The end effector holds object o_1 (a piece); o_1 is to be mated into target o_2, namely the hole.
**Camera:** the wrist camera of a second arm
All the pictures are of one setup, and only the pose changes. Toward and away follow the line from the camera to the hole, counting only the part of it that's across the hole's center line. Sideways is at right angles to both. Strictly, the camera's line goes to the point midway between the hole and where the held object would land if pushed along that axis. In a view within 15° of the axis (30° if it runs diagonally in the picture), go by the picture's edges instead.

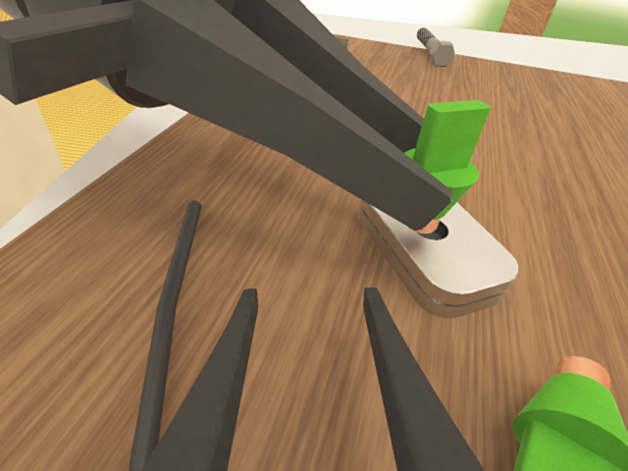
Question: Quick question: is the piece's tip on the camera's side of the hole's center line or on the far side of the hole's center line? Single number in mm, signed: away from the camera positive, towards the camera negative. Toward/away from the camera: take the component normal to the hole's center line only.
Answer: -5.1
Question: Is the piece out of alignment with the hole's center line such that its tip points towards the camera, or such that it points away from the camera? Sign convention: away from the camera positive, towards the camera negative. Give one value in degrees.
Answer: -2
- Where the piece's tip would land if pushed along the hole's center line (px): (417, 232)

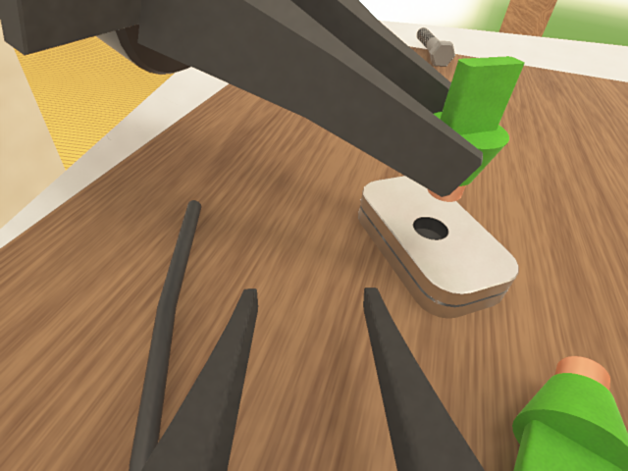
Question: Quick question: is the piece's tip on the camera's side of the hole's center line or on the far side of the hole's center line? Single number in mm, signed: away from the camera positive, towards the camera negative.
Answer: 0.0
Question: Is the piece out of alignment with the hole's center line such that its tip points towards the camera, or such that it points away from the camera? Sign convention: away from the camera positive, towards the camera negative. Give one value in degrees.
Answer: 0
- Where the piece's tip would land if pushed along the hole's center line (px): (430, 228)

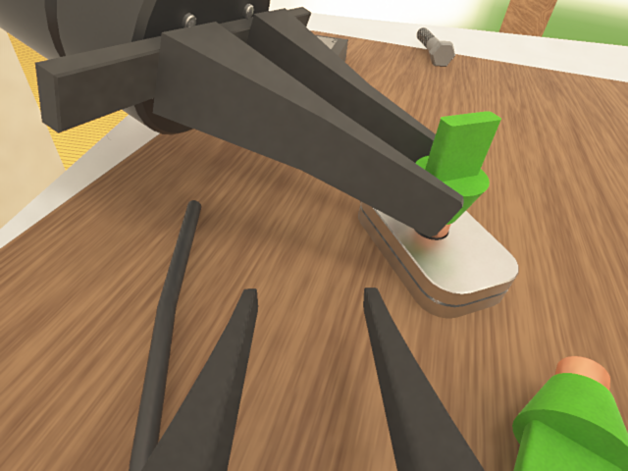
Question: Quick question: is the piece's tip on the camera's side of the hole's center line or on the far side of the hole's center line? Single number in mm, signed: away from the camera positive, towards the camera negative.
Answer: 0.2
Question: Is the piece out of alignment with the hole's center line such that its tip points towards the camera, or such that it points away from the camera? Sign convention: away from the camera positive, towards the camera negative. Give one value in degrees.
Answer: 1
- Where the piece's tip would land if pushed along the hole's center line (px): (431, 227)

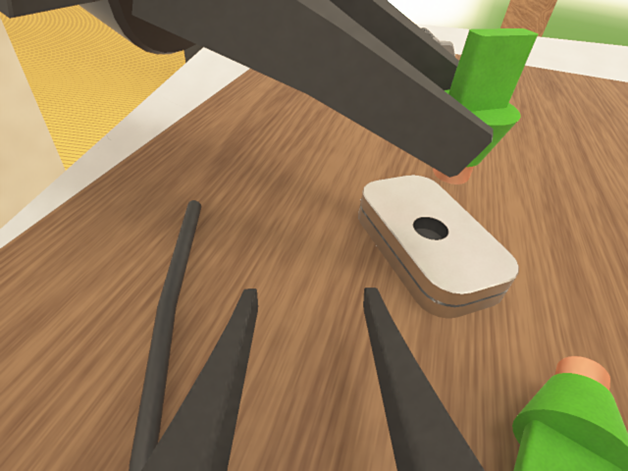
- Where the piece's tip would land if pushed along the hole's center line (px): (430, 228)

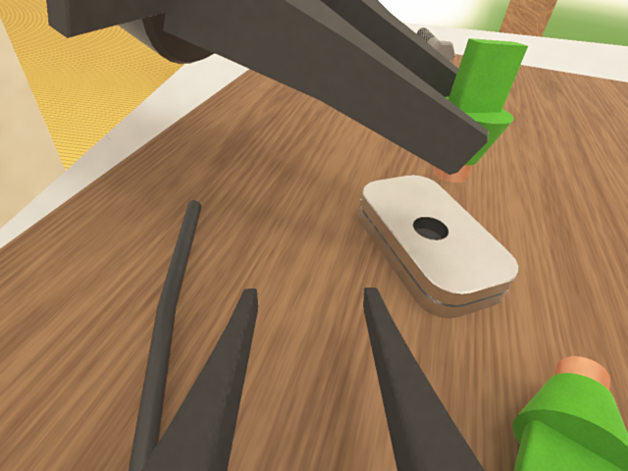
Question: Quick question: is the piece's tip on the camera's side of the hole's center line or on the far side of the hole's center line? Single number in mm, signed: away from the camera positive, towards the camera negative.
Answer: 8.6
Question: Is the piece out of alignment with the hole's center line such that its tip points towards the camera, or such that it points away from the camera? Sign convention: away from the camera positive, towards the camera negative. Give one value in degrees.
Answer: -6
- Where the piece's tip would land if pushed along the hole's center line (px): (434, 215)

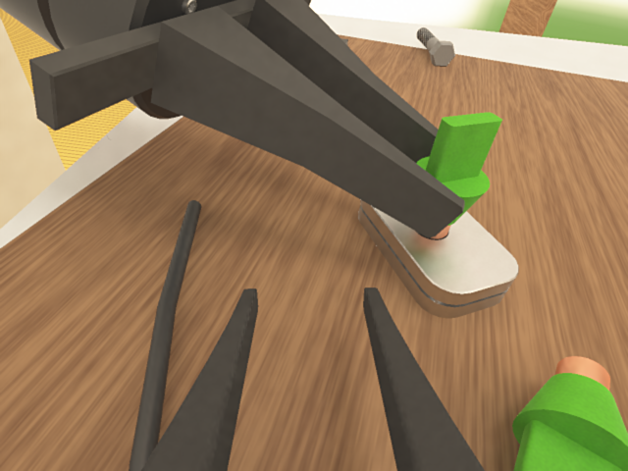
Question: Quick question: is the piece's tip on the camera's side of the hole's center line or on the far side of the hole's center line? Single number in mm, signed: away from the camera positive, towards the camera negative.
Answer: -0.4
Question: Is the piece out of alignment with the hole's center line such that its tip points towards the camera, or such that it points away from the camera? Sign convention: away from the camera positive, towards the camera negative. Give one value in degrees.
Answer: 0
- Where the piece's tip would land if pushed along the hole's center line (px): (431, 228)

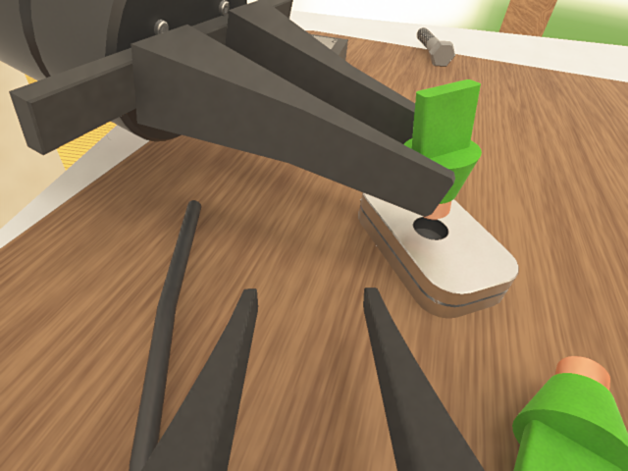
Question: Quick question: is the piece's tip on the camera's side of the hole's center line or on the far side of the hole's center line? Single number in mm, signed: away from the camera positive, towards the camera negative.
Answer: 0.0
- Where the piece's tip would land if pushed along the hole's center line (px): (426, 226)

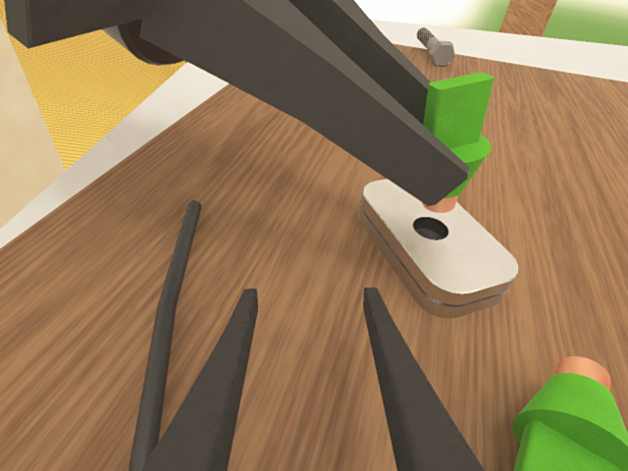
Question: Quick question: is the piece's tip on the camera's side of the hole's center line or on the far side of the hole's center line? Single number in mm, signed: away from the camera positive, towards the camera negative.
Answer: 1.7
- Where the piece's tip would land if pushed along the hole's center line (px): (430, 224)
